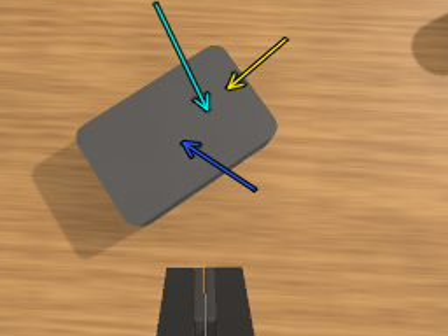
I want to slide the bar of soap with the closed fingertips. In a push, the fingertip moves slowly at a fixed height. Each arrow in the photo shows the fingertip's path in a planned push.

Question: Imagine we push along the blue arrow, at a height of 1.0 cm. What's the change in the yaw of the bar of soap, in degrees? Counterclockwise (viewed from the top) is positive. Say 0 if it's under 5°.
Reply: 0
